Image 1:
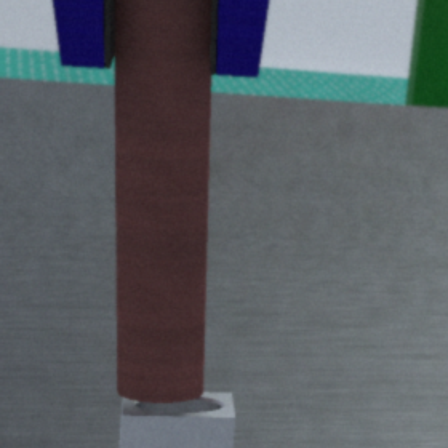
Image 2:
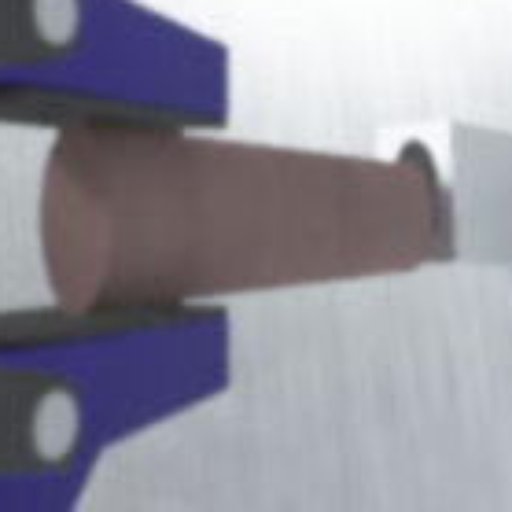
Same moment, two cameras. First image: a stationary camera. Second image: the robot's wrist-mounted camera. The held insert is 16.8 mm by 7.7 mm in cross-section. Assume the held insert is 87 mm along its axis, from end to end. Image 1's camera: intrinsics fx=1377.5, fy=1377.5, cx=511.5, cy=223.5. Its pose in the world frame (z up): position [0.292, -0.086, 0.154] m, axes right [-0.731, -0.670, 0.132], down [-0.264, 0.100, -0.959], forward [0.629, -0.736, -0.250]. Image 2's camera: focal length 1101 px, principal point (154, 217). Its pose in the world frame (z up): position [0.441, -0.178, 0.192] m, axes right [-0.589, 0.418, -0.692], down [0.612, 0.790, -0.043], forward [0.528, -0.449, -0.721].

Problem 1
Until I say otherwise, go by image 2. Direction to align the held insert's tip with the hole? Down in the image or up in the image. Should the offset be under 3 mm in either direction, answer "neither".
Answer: up
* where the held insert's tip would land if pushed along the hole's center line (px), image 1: (159, 403)
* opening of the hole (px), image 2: (415, 194)
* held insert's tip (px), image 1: (160, 391)

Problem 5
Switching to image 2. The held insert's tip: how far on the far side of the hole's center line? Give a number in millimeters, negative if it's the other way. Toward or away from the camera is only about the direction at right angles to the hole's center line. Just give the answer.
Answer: -0.7
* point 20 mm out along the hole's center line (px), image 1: (185, 309)

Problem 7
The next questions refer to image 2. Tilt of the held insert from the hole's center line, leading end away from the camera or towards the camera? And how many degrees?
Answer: away, 12°
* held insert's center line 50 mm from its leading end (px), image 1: (162, 165)
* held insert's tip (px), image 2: (408, 217)
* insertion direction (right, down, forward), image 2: [0.69, 0.04, 0.72]
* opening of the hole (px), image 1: (178, 403)
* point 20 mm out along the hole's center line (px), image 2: (341, 186)

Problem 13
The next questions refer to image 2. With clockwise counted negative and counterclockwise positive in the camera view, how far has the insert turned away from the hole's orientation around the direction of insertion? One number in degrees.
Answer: -5°

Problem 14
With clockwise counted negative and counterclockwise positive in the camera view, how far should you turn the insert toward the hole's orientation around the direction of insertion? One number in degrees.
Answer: +5°

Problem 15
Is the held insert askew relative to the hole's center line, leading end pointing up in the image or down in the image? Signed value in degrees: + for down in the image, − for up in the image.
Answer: -1
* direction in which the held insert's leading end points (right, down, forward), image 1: [-0.12, 0.88, 0.45]
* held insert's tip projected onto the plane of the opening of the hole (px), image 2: (417, 218)
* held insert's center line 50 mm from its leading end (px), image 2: (264, 217)

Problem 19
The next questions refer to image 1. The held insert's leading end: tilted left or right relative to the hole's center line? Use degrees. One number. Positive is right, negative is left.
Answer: 3
